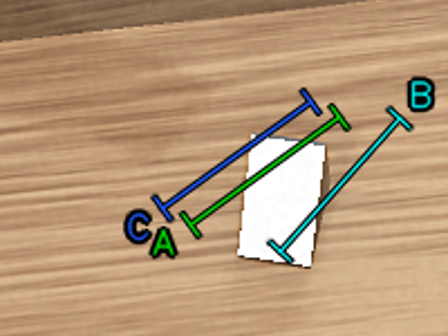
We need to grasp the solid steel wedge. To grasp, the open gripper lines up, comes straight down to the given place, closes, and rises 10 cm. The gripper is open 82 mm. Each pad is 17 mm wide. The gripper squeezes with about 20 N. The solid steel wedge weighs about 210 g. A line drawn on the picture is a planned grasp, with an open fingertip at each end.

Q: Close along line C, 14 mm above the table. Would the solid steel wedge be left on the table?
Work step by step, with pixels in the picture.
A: Open fingertips: (162, 208) and (310, 102)
Way in: clear.
The fingers overlap it by 20 mm from their tips.
They only catch its edge, so the first finger pushes it aside.
Answer: Yes.
